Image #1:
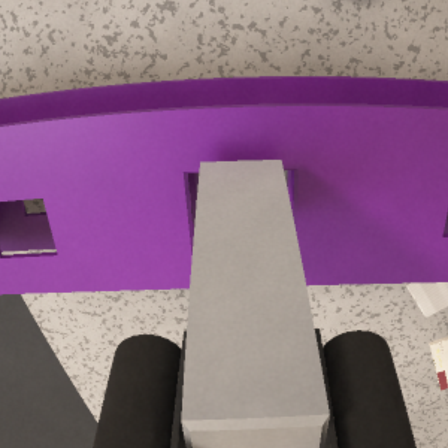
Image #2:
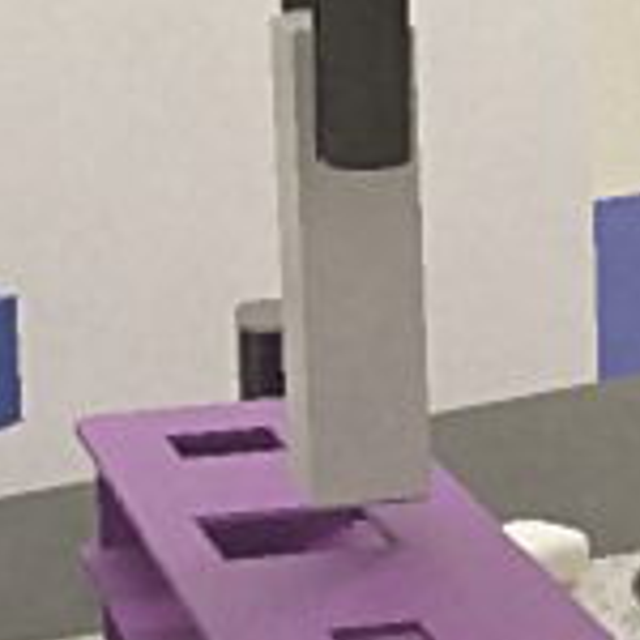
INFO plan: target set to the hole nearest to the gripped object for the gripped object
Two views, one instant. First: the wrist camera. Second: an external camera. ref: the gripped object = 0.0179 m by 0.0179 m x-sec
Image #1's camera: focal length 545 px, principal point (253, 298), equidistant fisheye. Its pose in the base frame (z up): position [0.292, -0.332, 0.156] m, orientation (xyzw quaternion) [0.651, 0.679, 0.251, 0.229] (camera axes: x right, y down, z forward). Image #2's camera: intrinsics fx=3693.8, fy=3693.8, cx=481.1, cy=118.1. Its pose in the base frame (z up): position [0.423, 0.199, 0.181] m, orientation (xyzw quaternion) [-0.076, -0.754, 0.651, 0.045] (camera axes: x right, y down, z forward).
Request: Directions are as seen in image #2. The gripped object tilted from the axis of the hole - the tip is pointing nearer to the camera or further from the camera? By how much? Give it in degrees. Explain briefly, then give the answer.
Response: If it were straight, the gripped object would be seen about 76° from end-on
It's seen about 74° from end-on
Its back end leans 76 - 74 = 2° nearer to the camera, so its tip points further from the camera
=> Further, 2°

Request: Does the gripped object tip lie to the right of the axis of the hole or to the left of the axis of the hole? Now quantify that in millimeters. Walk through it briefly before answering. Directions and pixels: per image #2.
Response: Tip at (359, 491), hole at (296, 530)
Gap along the axis ≈ 5.0 mm
Pushed straight in, it lands at (361, 524)
Its miss has a component of 65.1 px to the right
Scale that way ≈ 6.76 px/mm
Offset = 65.1 / 6.76 = 9.6 mm
=> Right, 9.6 mm

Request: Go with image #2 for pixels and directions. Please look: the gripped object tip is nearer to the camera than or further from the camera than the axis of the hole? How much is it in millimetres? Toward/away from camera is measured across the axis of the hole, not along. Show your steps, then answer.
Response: Image #2: tip at (359, 491), hole at (296, 530)
Image #1: tip at (241, 193), hole at (242, 218)
Let g be the gap along the axis, d the offset away from image #2's camera, and s the offset to the right in image #2
s ≈ 9.6 mm
In image #2 it looks 5.3 mm out along the axis: 0.97 g + 0.25 d = 5.3
In image #1 it looks -0.3 mm across the axis (right is positive): -0.99 d + 0.16 s = -0.3
Solving: g = 5.0 mm, d = 1.9 mm
=> Further, 1.9 mm
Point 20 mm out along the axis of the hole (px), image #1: (242, 266)
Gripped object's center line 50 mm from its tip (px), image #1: (250, 350)
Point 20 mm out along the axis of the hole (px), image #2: (290, 397)
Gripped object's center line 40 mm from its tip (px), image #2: (349, 227)
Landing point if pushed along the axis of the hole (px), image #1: (241, 183)
